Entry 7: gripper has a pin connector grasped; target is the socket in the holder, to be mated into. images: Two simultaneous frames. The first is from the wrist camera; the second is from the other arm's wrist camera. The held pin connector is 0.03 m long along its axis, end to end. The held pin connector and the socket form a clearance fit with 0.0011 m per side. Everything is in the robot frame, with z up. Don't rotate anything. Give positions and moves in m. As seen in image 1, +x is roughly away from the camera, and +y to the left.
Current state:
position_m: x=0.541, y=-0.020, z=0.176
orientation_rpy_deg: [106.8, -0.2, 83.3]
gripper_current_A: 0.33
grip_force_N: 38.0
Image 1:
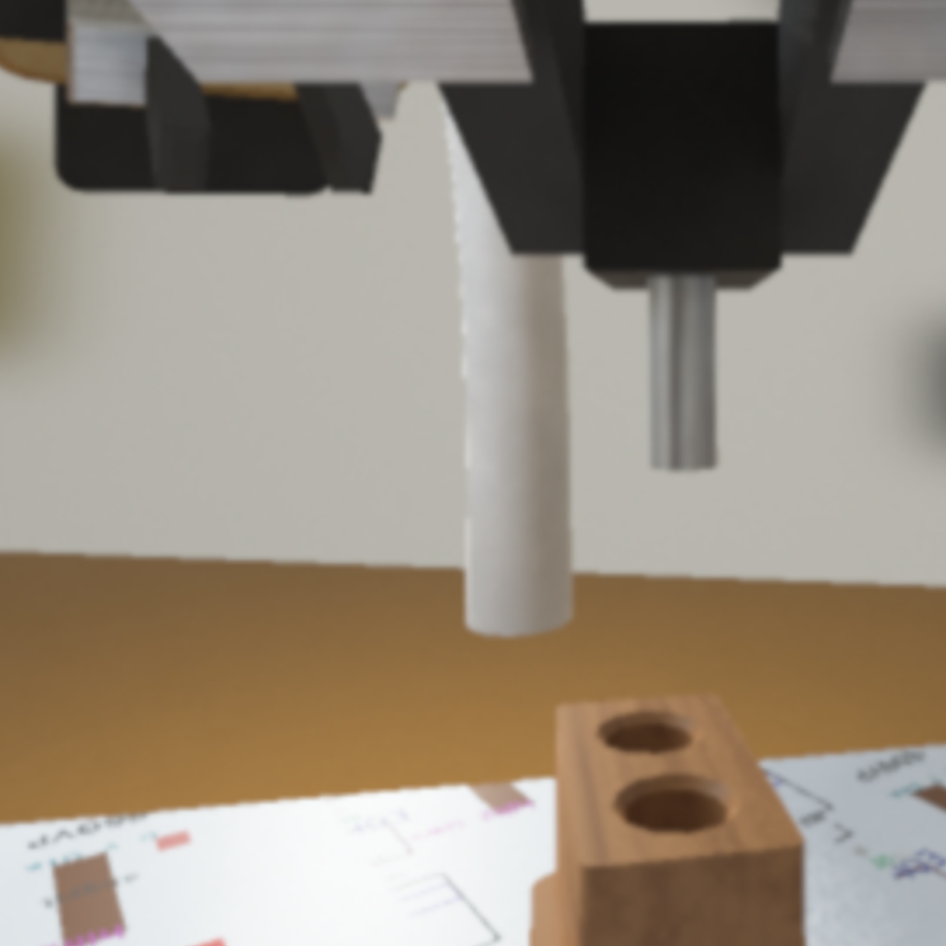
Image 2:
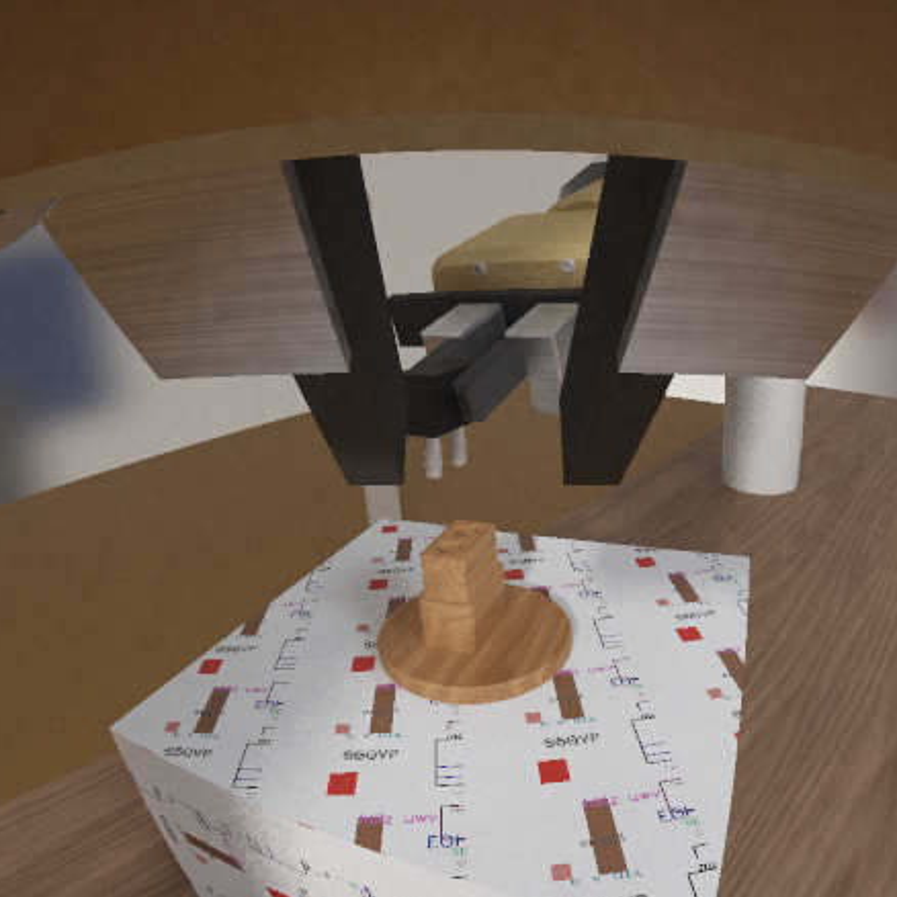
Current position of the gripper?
x=0.541, y=-0.020, z=0.176

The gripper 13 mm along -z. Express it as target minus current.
x=0.000, y=0.000, z=-0.013

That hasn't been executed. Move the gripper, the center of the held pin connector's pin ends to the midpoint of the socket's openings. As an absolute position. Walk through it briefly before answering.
Now at x=0.541, y=-0.020, z=0.176
Move by x=-0.001, y=0.002, z=-0.022
x: 0.541 - 0.001 = 0.540
y: -0.020 + 0.002 = -0.018
z: 0.176 - 0.022 = 0.154
Answer: x=0.540, y=-0.018, z=0.154
